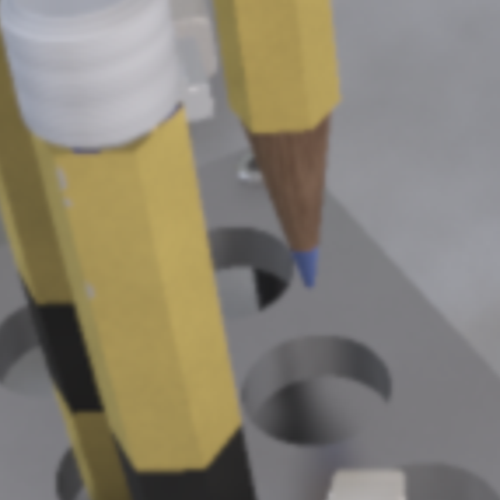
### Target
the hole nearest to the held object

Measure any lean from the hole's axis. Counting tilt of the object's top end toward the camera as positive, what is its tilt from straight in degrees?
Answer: -3°
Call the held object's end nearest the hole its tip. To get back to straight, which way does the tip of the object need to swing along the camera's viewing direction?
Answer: Away from the camera
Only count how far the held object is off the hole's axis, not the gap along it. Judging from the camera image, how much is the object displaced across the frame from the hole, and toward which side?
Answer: 1 mm toward the right
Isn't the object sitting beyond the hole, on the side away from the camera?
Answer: Yes
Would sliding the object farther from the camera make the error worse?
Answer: Yes
